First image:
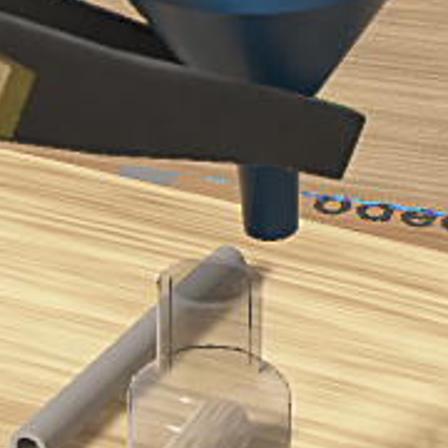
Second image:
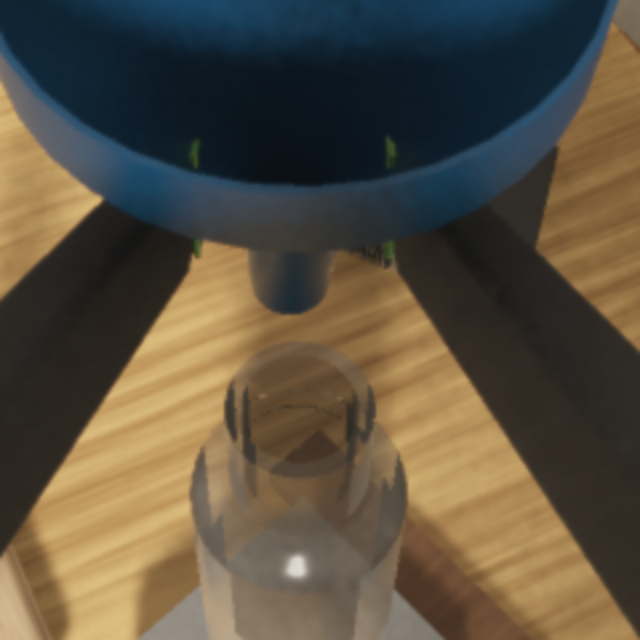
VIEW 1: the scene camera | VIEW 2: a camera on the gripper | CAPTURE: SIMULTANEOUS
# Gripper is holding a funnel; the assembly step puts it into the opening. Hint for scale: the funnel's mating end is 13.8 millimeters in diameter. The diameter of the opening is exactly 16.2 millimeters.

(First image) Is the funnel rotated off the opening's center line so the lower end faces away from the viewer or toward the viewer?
away
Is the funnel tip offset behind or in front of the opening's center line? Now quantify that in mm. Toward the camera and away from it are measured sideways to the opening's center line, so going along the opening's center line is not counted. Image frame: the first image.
behind, 11.8 mm
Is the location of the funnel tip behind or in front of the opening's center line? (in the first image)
behind
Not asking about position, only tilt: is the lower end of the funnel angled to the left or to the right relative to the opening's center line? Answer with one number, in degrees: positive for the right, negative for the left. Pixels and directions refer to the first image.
+2.9
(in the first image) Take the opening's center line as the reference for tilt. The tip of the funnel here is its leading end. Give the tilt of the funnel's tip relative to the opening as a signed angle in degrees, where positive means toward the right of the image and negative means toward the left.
+2.9°
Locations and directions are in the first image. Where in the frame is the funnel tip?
(270, 226)
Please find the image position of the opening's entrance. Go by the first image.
(210, 282)
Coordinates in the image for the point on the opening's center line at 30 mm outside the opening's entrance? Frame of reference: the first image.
(211, 146)
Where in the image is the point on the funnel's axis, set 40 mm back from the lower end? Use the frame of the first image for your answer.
(263, 50)
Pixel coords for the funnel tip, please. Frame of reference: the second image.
(290, 280)
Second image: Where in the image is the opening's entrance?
(299, 407)
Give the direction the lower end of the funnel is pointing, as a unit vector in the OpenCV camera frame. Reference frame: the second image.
[-0.01, 0.54, 0.84]
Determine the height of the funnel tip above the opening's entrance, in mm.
6.2 mm
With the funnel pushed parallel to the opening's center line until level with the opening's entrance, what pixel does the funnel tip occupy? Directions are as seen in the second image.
(290, 303)
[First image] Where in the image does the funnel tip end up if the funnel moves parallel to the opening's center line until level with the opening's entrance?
(270, 253)
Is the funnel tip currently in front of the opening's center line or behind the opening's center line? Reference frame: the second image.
behind
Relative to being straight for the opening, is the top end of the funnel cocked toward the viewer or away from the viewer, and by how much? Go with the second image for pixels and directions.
Toward the viewer, 4.2°
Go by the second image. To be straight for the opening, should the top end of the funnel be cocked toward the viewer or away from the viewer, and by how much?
Away from the viewer, 4.2°
